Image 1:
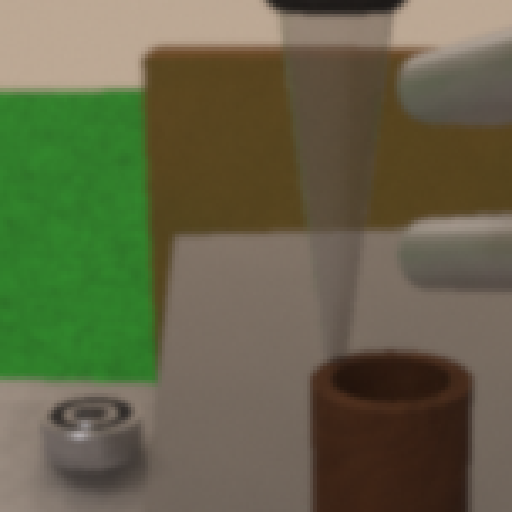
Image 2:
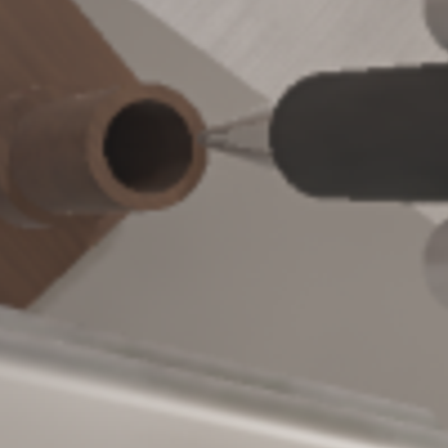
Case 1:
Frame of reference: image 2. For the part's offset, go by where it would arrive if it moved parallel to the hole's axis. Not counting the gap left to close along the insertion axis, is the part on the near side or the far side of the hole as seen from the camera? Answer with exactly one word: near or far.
far

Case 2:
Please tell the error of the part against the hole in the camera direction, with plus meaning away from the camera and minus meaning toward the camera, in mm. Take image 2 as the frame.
+7 mm

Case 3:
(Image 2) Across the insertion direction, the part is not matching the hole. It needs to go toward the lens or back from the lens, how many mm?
Toward the lens, 7 mm.

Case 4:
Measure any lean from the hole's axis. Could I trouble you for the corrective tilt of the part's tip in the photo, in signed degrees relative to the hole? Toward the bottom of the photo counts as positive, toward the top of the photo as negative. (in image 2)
+2°

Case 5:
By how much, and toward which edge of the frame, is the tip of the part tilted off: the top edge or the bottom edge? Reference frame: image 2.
2° toward the top edge

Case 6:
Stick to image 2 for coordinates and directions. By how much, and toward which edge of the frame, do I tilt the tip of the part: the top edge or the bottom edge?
2° toward the bottom edge
